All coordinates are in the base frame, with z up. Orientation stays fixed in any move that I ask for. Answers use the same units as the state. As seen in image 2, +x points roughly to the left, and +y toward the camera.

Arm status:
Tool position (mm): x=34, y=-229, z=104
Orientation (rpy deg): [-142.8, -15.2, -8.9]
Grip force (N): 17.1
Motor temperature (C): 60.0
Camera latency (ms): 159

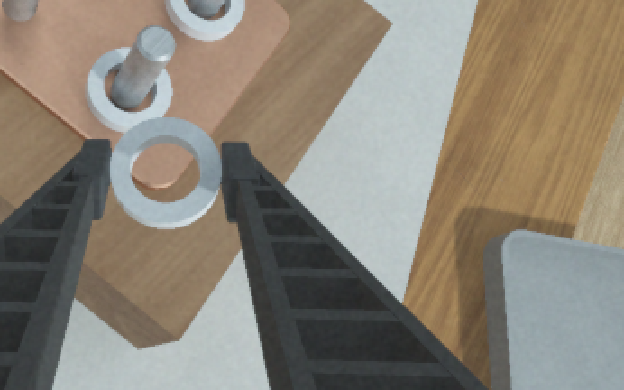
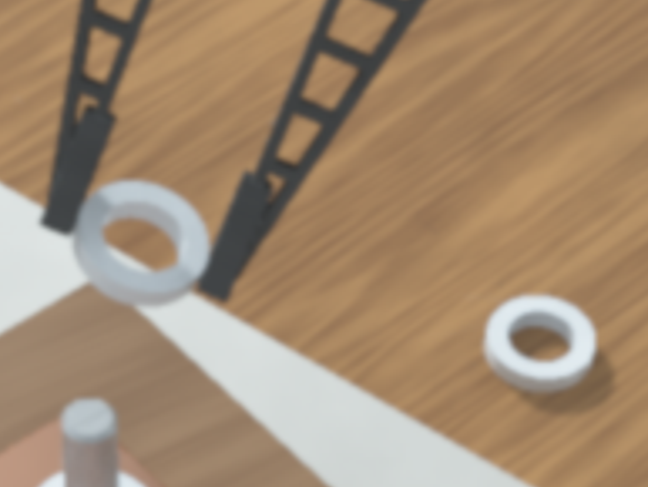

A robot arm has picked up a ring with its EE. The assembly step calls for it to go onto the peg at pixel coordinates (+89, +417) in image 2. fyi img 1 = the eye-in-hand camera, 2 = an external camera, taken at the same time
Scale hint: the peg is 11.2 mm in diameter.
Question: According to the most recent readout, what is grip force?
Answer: 17.1 N
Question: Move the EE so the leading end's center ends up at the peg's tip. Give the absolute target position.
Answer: x=39, y=-189, z=98
